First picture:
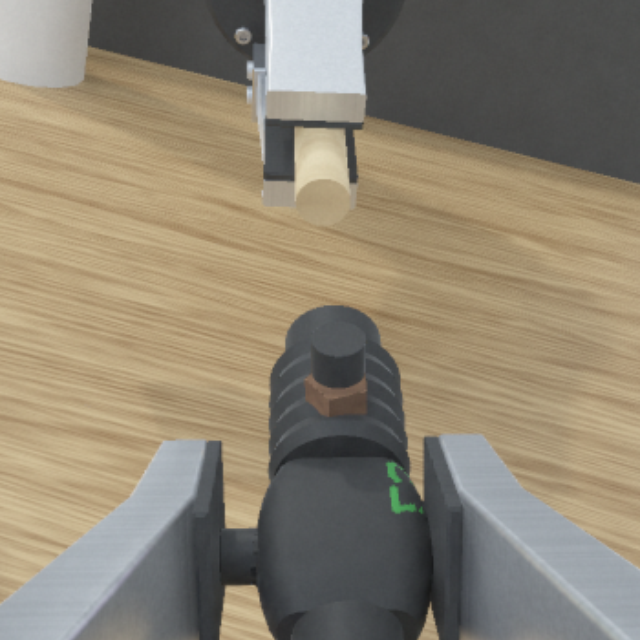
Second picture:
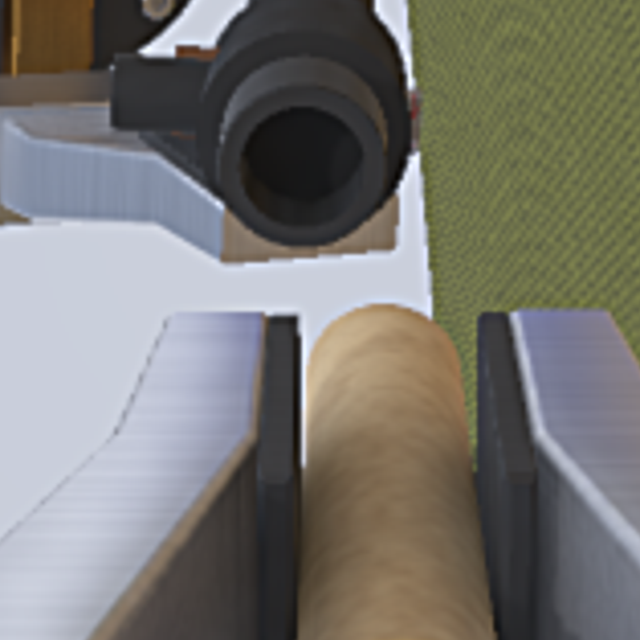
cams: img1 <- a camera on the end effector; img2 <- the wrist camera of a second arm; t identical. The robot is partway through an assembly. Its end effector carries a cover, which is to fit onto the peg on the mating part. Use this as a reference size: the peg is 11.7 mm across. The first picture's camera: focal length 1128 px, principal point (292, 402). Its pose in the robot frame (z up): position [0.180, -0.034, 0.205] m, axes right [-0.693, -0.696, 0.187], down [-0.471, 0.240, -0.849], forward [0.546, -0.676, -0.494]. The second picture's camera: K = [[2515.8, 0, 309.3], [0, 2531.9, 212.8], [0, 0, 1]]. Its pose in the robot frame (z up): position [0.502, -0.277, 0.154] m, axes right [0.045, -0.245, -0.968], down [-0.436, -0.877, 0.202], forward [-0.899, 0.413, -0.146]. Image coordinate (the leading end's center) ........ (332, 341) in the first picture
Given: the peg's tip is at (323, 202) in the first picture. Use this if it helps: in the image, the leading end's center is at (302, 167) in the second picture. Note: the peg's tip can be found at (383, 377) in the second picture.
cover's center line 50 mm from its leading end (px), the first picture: (344, 568)
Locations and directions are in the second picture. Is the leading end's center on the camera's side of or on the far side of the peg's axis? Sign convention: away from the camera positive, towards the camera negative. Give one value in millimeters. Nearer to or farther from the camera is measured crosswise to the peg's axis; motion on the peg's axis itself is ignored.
0
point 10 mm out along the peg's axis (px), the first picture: (324, 229)
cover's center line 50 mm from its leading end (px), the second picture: (308, 43)
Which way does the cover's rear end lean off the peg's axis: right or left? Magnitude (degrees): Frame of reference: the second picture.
0 deg
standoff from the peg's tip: 55 mm
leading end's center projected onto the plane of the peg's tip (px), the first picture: (323, 174)
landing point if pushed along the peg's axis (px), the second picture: (292, 373)
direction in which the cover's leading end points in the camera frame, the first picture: [-0.01, -0.68, 0.73]
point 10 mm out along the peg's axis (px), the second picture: (381, 331)
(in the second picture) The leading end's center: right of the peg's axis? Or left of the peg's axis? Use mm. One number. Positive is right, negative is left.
-7
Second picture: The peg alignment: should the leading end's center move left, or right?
right
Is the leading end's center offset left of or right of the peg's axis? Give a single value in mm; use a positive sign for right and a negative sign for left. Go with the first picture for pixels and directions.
0
